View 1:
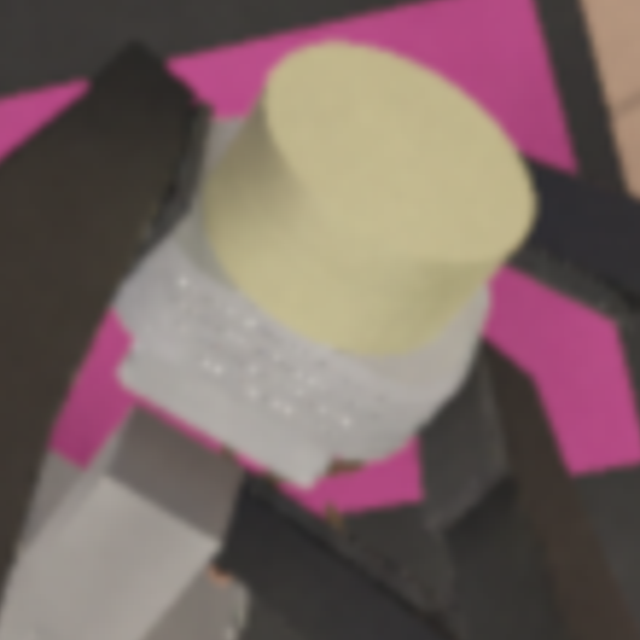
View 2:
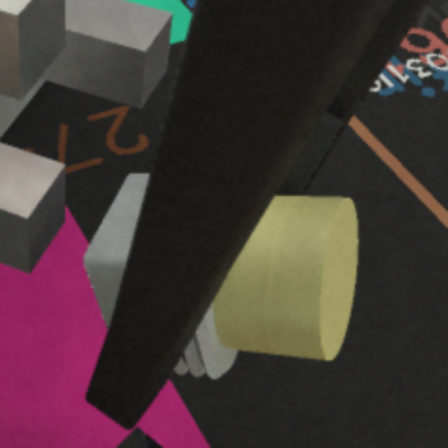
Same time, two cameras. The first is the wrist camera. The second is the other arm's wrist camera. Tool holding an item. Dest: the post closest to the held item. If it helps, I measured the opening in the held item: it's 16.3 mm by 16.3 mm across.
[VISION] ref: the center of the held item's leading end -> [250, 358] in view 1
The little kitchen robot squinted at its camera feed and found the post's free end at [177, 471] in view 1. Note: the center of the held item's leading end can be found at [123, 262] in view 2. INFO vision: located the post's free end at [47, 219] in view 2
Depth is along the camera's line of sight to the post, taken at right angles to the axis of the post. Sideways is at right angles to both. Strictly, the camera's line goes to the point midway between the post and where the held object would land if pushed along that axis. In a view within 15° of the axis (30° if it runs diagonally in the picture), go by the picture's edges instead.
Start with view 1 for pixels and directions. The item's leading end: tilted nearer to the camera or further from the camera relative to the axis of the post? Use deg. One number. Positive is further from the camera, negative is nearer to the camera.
18.6
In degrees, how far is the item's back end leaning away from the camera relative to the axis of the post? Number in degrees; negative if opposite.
-18.6
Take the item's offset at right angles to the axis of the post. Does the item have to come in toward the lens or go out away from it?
in
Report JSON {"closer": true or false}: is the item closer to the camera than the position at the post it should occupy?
{"closer": false}
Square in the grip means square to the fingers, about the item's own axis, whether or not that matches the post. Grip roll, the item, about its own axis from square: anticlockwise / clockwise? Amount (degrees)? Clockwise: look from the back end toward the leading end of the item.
Anticlockwise, 1.5°
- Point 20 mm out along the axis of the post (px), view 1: [268, 354]
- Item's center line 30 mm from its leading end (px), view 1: [363, 203]
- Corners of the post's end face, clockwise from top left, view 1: [136, 401], [244, 468], [220, 545], [104, 475]
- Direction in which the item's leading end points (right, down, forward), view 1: [-0.39, 0.64, 0.66]
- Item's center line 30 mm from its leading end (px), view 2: [286, 274]
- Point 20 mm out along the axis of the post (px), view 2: [147, 255]
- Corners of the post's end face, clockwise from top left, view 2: [65, 164], [65, 221], [30, 274], [27, 218]
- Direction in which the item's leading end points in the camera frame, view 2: [-0.87, -0.07, 0.49]
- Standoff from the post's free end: 15.3 mm
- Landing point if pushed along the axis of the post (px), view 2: [49, 236]
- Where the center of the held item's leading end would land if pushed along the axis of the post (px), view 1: [182, 445]
